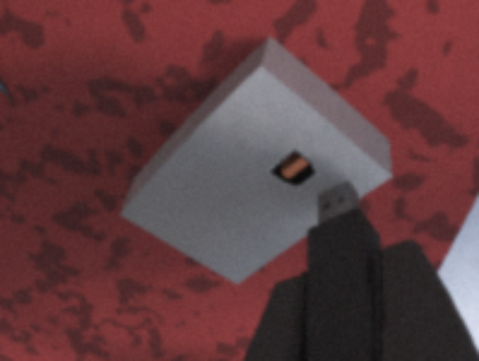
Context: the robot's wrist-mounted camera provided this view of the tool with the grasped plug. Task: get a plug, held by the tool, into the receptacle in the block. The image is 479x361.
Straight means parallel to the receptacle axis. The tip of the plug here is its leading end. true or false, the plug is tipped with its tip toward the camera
false
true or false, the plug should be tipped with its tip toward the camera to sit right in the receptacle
true
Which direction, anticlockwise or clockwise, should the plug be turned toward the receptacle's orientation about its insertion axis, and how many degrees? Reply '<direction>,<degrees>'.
anticlockwise,15
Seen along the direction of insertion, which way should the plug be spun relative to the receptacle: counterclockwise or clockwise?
It should be spun counterclockwise.
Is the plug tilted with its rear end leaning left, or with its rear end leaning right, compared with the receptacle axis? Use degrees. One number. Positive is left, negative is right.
-3
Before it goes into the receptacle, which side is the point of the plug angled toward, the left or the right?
It's angled toward the left.
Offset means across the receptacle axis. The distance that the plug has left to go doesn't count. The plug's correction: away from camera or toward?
Toward the camera.
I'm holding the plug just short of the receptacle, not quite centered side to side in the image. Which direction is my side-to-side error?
Rightward.
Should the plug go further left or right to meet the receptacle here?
left
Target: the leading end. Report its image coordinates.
(341, 197)
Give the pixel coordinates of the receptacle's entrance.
(294, 170)
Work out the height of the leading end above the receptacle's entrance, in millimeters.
1.7 mm
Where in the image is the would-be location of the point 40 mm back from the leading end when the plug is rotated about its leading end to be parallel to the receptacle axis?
(337, 347)
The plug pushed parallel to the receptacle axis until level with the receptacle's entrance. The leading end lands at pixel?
(341, 192)
